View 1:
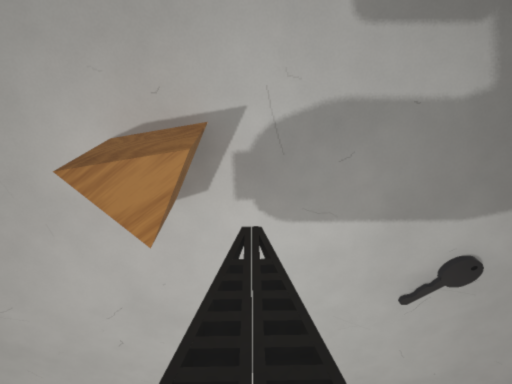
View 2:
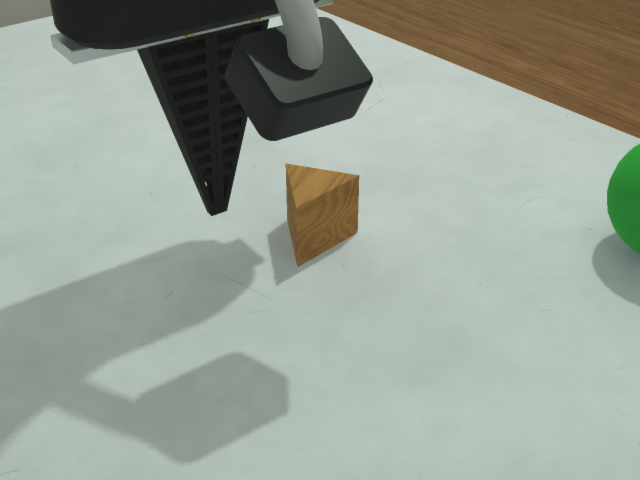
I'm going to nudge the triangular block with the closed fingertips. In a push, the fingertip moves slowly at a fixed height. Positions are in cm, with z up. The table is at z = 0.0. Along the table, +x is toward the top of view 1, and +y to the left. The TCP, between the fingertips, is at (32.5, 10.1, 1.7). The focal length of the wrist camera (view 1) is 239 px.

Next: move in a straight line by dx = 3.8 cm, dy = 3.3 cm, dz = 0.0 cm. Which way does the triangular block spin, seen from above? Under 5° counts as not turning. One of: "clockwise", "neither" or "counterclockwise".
counterclockwise

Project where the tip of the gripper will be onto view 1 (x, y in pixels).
(169, 157)
